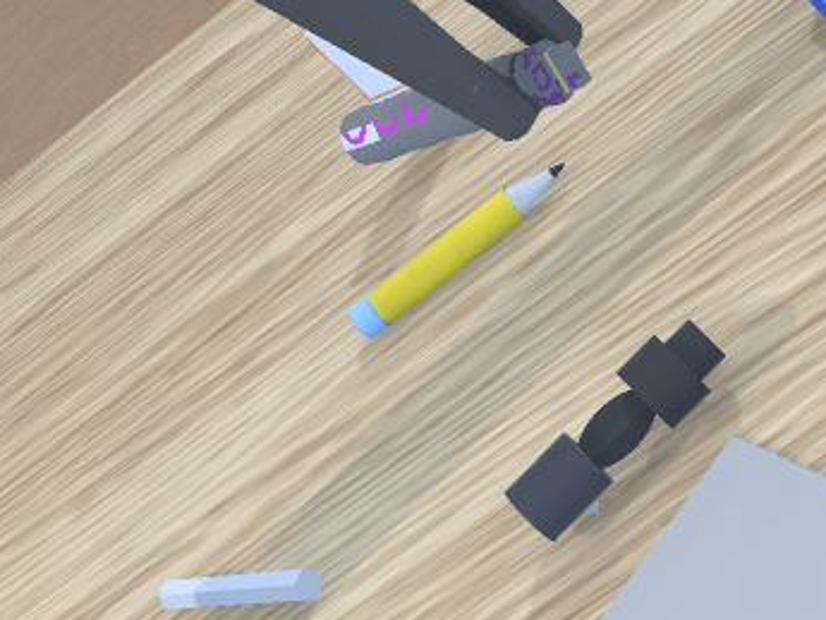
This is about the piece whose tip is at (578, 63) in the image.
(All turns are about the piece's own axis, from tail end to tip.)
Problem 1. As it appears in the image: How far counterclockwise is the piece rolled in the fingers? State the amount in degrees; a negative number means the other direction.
-17

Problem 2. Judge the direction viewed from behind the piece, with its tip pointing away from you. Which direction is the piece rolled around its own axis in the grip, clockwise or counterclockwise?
counterclockwise

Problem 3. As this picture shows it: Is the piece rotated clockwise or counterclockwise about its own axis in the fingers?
clockwise

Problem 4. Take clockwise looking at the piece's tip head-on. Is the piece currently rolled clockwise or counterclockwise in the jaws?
clockwise

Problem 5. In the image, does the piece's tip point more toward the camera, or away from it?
toward
